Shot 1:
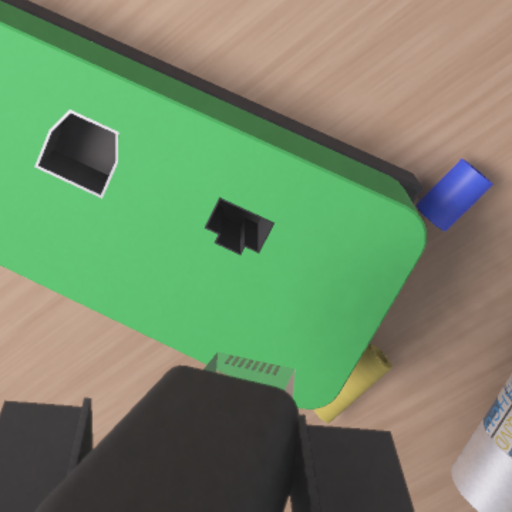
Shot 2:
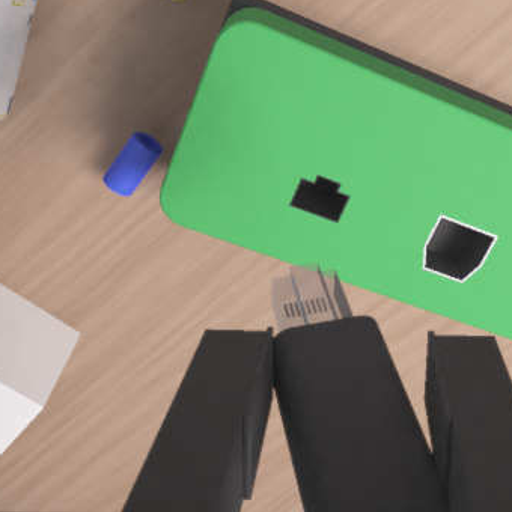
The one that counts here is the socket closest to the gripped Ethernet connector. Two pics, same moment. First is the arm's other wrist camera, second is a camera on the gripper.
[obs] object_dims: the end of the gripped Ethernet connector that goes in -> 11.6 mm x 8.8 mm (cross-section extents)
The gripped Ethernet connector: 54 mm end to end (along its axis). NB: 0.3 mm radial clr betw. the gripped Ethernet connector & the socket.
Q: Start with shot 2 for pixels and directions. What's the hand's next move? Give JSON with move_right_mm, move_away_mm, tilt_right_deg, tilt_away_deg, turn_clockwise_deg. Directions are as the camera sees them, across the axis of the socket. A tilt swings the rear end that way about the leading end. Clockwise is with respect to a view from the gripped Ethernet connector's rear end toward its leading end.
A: {"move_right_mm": 3.6, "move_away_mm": 4.2, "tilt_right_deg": -13, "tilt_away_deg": -13, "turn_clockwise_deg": 22}
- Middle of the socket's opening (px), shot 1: [239, 225]
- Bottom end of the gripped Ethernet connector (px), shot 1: [254, 381]
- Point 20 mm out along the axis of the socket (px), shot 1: [236, 268]
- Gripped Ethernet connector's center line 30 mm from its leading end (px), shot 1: [190, 486]
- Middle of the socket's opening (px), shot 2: [319, 200]
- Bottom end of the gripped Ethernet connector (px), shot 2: [303, 286]
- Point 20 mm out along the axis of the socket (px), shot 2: [321, 238]
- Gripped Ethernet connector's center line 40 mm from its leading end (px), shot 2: [367, 481]
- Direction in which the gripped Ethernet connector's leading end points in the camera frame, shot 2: [-0.30, -0.57, 0.77]
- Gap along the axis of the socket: 47.0 mm
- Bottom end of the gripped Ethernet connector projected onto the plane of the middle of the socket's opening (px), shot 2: [304, 185]
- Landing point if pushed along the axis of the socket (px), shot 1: [255, 244]
